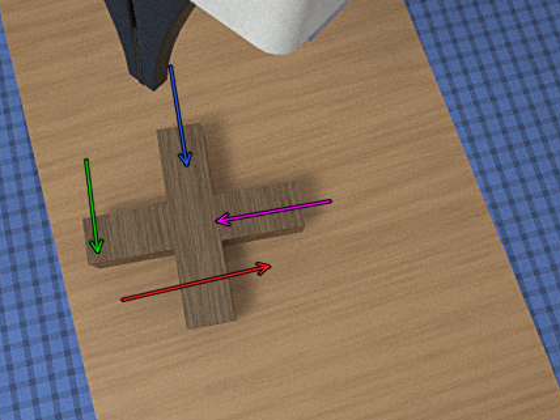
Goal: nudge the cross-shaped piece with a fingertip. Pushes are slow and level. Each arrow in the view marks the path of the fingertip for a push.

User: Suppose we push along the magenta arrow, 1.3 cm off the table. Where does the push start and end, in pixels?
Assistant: From [330, 201] to [217, 221]

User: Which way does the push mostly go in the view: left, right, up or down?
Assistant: left

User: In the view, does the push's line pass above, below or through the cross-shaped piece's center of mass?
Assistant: Through it

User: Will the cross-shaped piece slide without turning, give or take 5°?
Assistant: Yes
